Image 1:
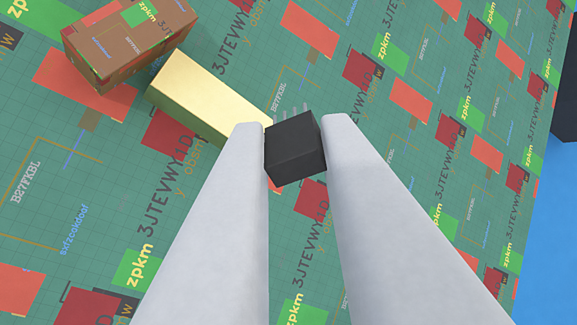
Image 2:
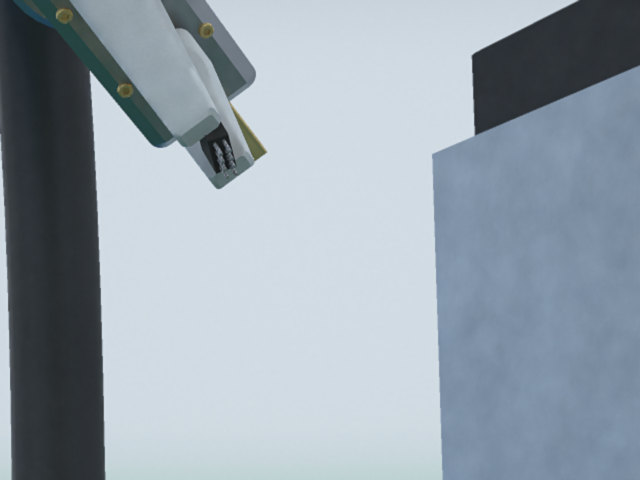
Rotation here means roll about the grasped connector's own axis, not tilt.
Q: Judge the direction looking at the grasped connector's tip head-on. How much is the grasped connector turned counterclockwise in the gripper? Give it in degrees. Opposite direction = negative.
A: -20
